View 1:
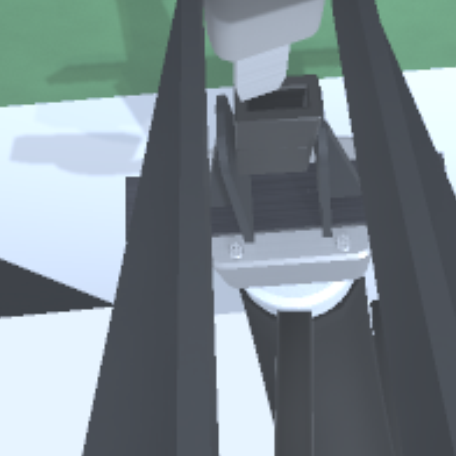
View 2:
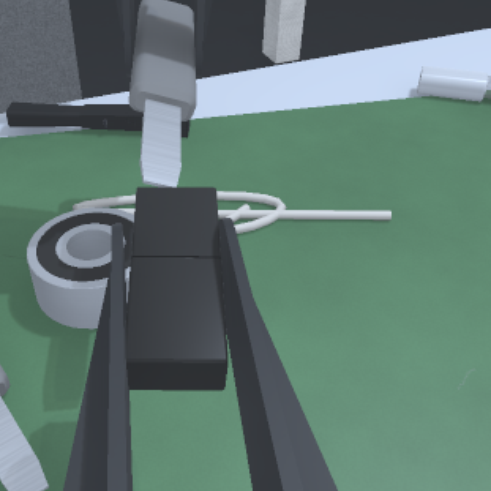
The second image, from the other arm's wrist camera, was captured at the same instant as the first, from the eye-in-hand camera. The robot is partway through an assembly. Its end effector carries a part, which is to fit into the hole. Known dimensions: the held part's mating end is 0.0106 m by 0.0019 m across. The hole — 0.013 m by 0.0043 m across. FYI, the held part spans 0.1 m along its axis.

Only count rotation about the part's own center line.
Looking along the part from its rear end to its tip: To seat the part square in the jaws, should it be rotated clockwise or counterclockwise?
clockwise

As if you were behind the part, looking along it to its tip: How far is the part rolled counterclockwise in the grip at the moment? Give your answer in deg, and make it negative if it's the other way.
16

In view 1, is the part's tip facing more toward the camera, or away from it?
away

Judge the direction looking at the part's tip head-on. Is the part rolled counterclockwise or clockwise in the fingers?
clockwise
